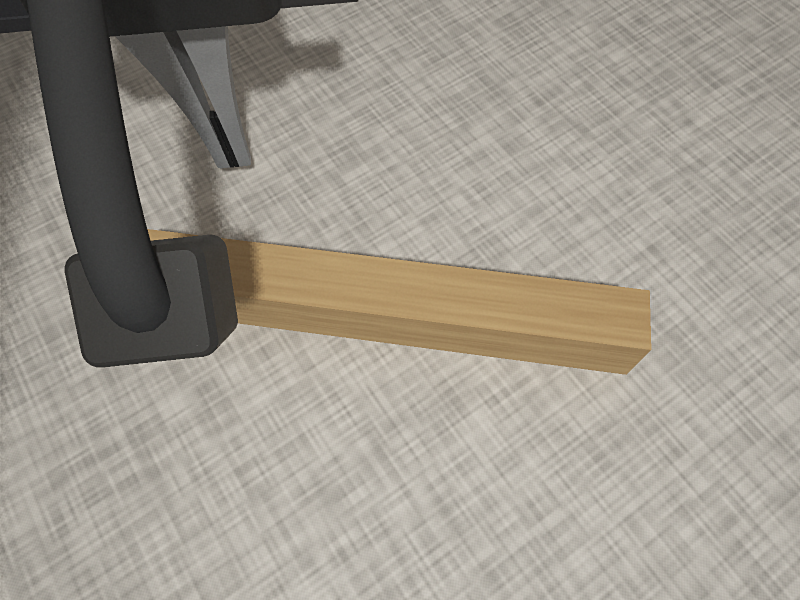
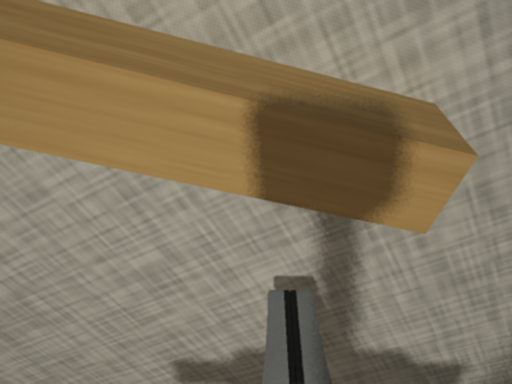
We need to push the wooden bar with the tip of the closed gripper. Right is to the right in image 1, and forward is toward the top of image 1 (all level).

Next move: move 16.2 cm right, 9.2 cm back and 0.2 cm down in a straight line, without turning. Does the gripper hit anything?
Yes
